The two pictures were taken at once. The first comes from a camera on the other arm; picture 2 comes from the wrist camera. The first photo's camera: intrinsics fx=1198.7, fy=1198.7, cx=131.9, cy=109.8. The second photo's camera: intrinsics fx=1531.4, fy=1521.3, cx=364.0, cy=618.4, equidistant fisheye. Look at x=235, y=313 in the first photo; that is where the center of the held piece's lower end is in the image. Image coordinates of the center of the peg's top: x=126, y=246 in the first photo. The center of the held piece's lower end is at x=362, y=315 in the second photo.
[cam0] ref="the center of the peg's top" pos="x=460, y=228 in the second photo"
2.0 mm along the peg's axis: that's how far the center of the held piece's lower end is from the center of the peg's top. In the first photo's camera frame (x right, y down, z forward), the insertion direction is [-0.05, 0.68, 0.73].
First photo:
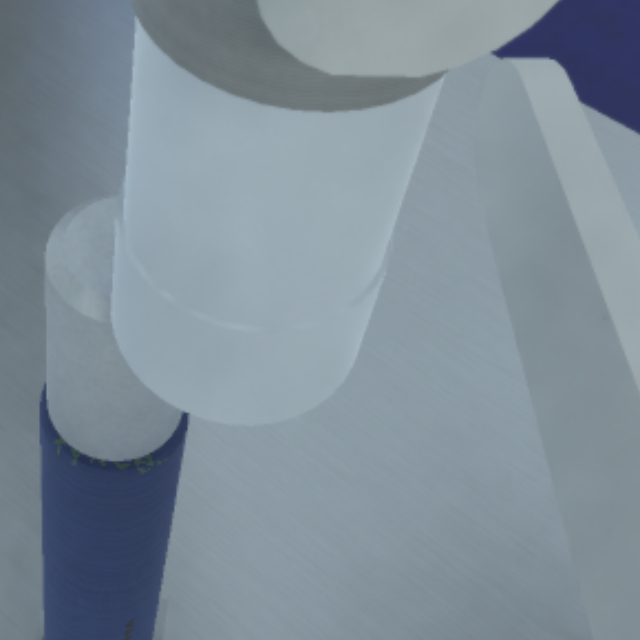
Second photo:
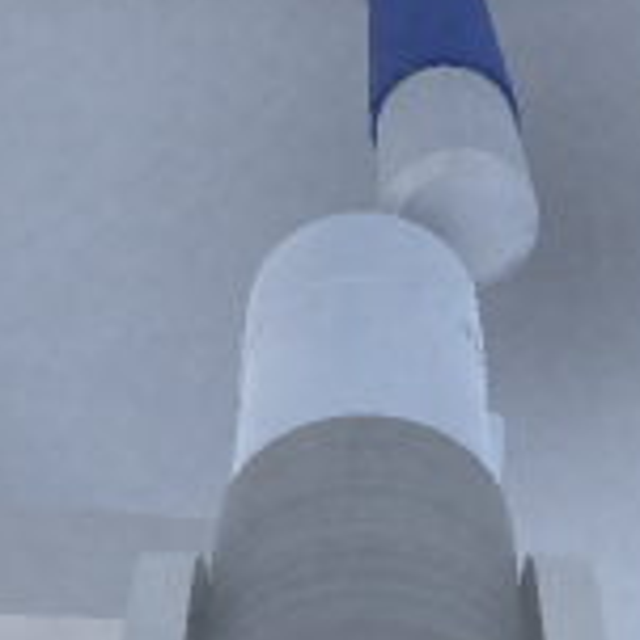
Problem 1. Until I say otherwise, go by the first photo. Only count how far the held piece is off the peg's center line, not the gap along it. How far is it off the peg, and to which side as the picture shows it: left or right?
12.9 mm to the right

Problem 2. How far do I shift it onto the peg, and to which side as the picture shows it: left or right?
12.9 mm to the left

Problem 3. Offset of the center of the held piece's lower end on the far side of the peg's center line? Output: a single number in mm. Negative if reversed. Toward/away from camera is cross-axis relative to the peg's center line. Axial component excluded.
-8.3

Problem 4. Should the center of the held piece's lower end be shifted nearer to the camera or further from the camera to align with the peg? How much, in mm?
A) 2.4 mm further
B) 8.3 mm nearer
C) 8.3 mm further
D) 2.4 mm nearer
C
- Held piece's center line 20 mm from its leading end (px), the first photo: x=258, y=195
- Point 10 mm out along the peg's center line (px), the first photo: x=130, y=190
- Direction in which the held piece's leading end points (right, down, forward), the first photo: [-0.05, 0.68, 0.73]
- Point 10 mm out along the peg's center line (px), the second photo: x=465, y=263
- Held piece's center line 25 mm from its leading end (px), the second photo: x=363, y=423
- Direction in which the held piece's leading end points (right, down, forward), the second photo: [0.00, -0.62, 0.79]
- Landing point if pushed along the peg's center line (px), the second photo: x=362, y=307
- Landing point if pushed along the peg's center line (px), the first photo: x=233, y=323

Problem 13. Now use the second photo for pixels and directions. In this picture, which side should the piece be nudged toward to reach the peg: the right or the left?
It should be nudged toward the right.

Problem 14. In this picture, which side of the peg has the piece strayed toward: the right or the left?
It has strayed toward the left.
